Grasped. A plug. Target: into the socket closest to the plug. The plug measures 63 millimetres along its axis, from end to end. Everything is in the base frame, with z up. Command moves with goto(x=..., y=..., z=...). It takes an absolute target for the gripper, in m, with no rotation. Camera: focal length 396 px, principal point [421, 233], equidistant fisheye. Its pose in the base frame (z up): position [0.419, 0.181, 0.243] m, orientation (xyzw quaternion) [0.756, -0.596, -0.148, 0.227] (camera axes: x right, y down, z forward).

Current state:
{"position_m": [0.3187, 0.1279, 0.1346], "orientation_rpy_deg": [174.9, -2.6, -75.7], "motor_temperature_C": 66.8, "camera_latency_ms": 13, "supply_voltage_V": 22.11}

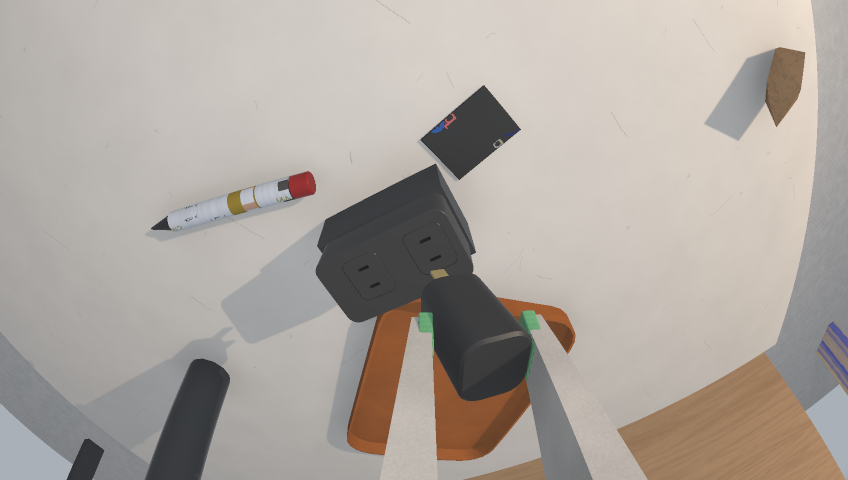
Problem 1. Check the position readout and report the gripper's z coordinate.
0.1346 m

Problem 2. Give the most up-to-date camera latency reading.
13 ms

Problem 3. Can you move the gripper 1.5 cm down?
goto(x=0.3187, y=0.1279, z=0.1196)
